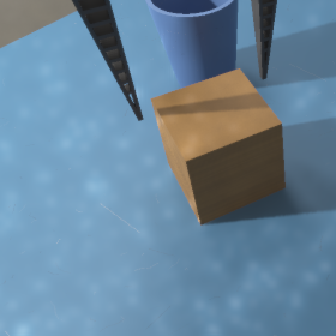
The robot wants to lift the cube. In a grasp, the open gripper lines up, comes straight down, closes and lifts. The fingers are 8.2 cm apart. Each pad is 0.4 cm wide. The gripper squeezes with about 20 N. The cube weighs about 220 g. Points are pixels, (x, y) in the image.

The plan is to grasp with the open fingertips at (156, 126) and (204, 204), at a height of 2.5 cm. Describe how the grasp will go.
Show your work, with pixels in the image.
Way in: clear.
The fingers overlap it by 3.7 cm from their tips.
Width at the pads: 6.2 cm
Once gripped, the pads press on it head-on.
Weight: about 220 g
Center of mass: (220, 145), 3.3 cm horizontally from the middle of where it's gripped
The pads can hold that.
Answer: It's held firmly, and lifts cleanly.
